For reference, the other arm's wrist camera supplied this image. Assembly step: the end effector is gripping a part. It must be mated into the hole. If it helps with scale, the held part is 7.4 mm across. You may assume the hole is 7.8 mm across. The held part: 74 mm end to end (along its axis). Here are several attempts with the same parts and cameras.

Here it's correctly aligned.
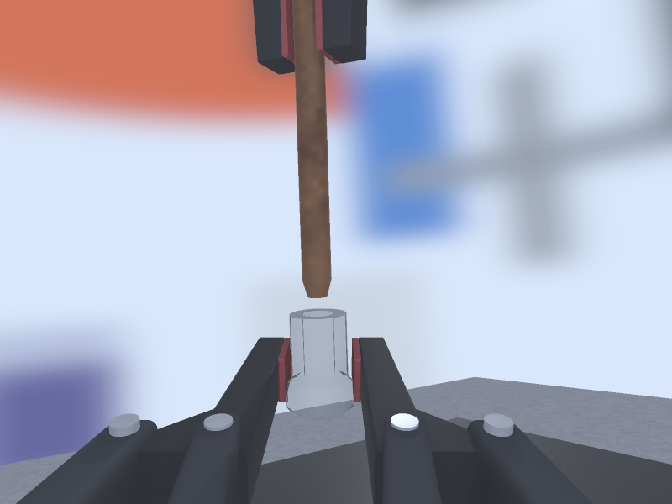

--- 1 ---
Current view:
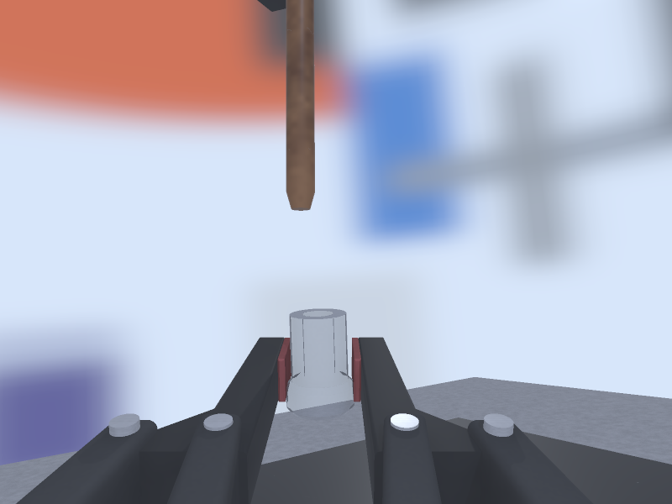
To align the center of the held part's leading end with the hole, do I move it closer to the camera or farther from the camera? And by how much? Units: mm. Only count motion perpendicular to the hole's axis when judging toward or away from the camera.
Closer, 4.3 mm

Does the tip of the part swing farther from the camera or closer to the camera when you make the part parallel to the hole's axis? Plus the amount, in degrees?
Farther, 7°

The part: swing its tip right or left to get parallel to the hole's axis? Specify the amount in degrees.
Right, 2°

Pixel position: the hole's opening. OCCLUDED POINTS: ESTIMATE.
(317, 313)

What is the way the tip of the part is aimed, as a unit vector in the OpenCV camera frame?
[0.01, 1.00, -0.07]

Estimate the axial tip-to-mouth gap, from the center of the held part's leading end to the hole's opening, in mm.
26.1 mm

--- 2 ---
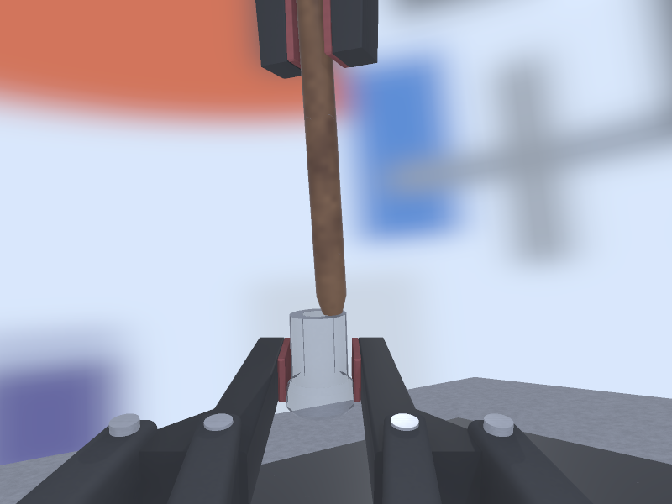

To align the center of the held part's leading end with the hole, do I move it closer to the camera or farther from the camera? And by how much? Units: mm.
Farther, 3.0 mm

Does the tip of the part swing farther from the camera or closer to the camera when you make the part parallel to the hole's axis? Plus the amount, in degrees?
Closer, 5°

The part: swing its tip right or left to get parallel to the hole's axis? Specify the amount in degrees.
Left, 2°

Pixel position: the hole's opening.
(317, 313)

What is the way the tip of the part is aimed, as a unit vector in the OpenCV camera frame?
[0.06, 0.99, 0.14]

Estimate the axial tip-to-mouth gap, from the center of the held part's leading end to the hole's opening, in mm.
0.6 mm

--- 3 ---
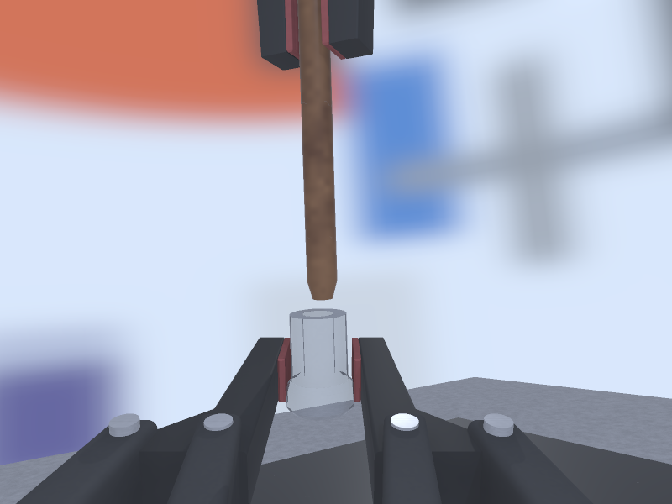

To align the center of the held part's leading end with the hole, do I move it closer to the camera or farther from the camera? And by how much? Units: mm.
Farther, 3.3 mm

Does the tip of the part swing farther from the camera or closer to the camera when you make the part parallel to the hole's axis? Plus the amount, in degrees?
0°

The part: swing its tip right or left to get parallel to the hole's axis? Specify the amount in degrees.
0°

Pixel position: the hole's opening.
(317, 313)

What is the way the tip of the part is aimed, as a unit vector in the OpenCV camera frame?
[0.03, 1.00, 0.06]

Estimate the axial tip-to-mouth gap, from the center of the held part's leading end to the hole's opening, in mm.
4.2 mm

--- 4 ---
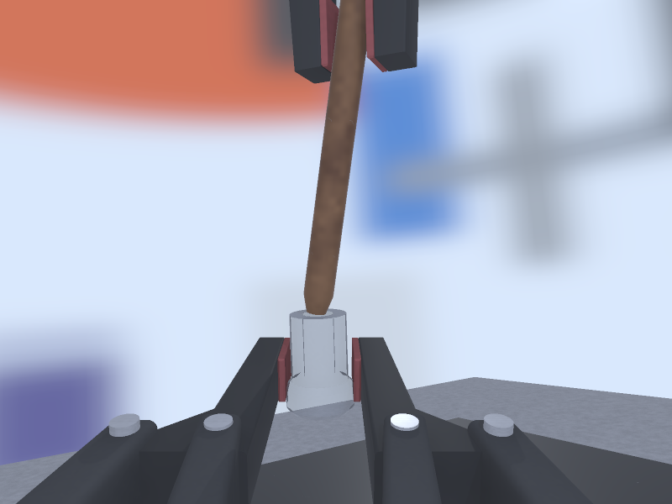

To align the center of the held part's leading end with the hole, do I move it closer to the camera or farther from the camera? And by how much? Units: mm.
Farther, 1.2 mm

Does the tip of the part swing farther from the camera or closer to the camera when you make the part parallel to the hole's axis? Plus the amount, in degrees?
Closer, 6°

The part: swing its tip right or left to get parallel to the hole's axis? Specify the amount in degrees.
Right, 9°

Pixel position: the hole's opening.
(317, 313)

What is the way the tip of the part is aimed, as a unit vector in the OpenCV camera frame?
[-0.13, 0.98, 0.14]

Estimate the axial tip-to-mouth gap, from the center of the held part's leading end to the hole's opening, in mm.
0.6 mm

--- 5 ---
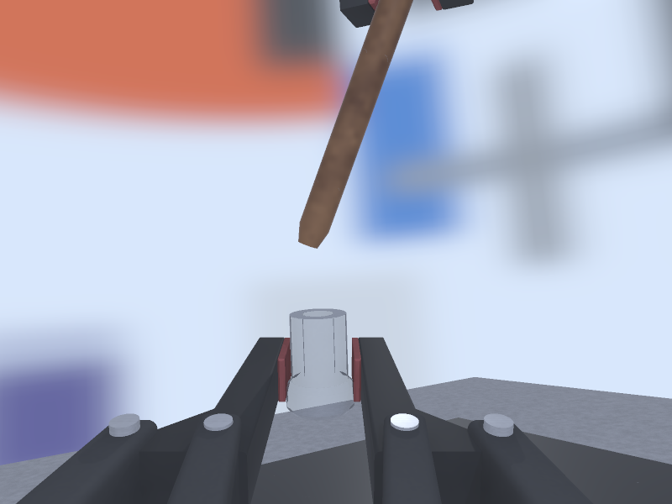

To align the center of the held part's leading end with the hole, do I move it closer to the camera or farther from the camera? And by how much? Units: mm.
Farther, 4.0 mm

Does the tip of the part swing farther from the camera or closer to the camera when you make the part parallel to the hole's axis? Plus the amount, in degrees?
Closer, 4°

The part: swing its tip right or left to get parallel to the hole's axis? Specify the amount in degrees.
Right, 22°

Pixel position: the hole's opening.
(317, 313)

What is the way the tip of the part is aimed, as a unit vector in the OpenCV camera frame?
[-0.34, 0.94, 0.09]

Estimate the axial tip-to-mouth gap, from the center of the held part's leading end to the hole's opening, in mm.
17.3 mm
